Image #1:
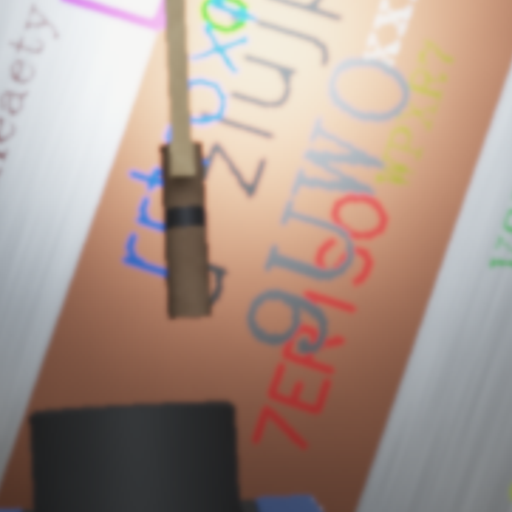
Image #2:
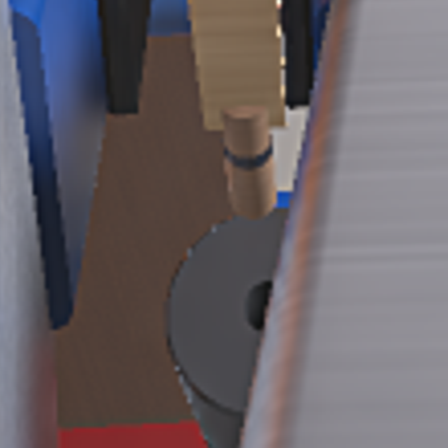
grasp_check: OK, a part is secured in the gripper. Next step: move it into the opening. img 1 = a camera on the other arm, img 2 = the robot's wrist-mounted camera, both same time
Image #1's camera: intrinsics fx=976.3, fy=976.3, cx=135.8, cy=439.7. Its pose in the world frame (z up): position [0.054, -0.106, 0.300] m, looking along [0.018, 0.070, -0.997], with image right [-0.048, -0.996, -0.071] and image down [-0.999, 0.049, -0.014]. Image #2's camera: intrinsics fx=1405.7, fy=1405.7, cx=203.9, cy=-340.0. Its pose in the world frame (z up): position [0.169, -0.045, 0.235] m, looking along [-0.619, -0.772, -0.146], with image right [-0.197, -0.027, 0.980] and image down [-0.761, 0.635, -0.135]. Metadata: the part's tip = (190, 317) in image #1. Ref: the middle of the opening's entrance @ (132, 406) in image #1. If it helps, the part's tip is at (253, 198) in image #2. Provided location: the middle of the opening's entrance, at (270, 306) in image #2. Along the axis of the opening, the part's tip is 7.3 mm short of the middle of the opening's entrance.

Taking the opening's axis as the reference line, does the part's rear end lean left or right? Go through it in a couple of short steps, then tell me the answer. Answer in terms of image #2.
Tip at (253, 198)
20 mm back along its center line: (238, 50)
If it were straight, that would be at (212, 51)
The difference has a component of 25.6 px right
At about 13.99 px/mm, that's 25.6 / 13.99 = 1.8 mm
Its rear end leans asin(1.8 / 20) = 5° that way, so its tip points left
Answer: Right

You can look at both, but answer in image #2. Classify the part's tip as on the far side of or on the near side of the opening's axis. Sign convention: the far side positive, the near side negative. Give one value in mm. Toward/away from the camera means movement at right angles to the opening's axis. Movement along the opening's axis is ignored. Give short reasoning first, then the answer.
Image #2: tip at (253, 198), opening at (270, 306)
Image #1: tip at (190, 317), opening at (132, 406)
Let g be the gap along the axis, d the offset away from image #2's camera, and s the offset to the right in image #2
s ≈ 1.1 mm
In image #2 it looks 7.9 mm out along the axis: 0.45 g + 0.89 d - 0.01 s = 7.9
In image #1 it looks 7.3 mm out along the axis: 1.0 g + 0.02 s = 7.3
Solving: g = 7.3 mm, d = 5.2 mm
Answer: 5.2

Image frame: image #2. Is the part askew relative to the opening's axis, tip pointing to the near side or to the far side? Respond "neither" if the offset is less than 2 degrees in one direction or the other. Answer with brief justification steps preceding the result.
If it were straight, the part would be seen about 31° from end-on
It's seen about 30° from end-on
Its rear end leans 31 - 30 = 1° to the near side, so its tip points to the far side
Answer: neither

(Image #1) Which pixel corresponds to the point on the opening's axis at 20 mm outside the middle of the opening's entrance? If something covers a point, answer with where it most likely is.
(120, 171)

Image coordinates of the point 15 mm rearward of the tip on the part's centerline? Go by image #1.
(180, 137)

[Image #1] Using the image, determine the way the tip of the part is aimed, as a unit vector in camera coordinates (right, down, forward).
[0.06, 0.99, 0.10]

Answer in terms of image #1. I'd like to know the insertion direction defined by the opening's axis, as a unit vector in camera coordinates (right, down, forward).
[0.05, 1.00, 0.01]

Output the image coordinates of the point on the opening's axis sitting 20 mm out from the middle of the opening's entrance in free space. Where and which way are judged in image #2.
(231, 173)

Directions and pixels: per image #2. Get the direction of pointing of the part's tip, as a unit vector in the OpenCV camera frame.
[0.08, 0.77, 0.63]

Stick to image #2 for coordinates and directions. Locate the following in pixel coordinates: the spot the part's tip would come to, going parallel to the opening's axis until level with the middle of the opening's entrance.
(266, 244)

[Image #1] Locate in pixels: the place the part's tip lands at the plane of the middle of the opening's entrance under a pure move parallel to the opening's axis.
(194, 403)

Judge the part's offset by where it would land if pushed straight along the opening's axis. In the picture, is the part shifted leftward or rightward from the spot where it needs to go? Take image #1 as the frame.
It's shifted rightward.
